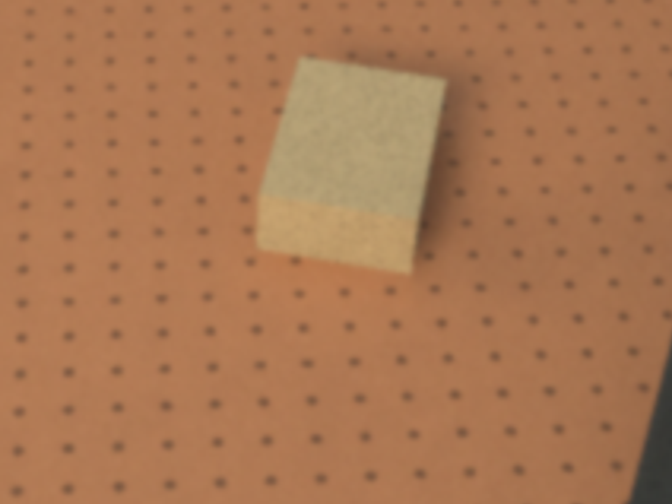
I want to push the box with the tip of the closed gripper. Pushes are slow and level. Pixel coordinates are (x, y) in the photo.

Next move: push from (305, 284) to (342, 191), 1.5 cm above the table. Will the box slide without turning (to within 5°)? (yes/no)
yes
